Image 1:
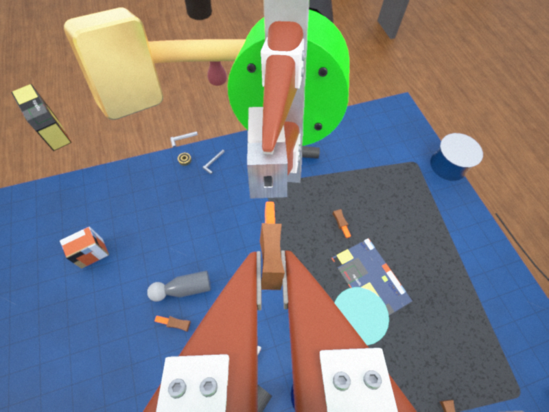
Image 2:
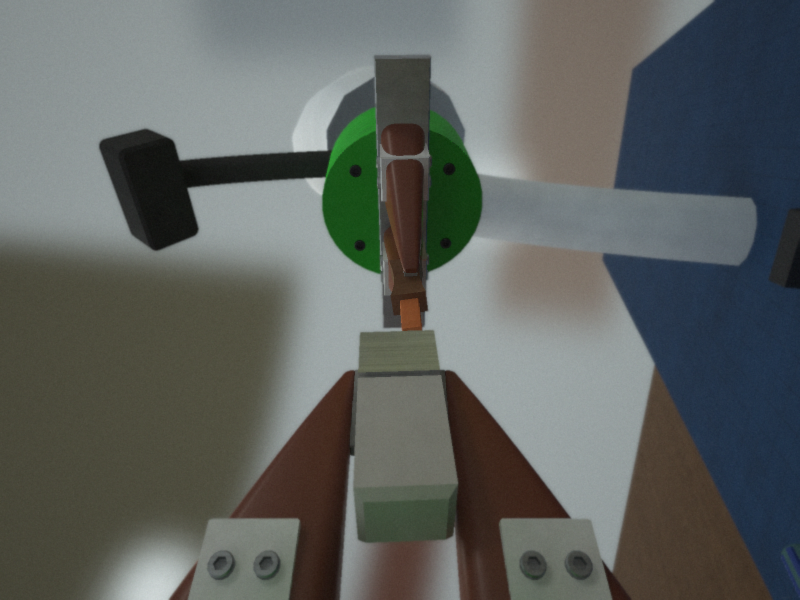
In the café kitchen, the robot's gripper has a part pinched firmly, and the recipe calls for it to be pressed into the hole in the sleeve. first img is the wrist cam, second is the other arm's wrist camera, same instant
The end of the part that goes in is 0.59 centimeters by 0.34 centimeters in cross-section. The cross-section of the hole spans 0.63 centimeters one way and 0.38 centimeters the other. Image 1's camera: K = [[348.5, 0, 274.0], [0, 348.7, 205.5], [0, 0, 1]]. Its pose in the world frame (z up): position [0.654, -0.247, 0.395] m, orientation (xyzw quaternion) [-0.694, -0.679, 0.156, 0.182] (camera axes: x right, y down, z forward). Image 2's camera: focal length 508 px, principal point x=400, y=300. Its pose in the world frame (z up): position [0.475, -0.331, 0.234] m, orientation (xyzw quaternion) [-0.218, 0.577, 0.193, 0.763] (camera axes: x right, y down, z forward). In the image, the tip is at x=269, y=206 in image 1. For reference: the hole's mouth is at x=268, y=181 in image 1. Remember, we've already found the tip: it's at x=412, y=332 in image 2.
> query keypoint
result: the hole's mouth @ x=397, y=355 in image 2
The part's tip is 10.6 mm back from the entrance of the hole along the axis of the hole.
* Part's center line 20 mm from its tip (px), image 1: x=270, y=244
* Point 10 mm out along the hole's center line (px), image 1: x=268, y=197
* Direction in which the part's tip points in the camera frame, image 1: [-0.04, -0.71, 0.70]
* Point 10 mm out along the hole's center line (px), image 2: x=396, y=333
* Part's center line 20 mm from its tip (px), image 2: x=408, y=293
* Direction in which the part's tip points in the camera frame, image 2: [0.04, 0.55, -0.83]
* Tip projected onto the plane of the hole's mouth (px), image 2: x=414, y=355
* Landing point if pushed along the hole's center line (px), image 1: x=268, y=189
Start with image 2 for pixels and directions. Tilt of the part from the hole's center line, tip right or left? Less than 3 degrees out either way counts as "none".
none
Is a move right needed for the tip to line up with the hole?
No
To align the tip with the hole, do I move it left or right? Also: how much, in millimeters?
5 mm left
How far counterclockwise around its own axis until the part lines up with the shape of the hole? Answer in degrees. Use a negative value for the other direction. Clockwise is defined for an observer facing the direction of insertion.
7.0
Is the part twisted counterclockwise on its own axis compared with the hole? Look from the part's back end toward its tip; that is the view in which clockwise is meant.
No
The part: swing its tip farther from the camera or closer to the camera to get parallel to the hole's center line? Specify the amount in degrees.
0.0 degrees
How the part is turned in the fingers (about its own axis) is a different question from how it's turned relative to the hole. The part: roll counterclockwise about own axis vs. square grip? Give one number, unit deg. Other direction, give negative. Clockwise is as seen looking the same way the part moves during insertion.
-7.0
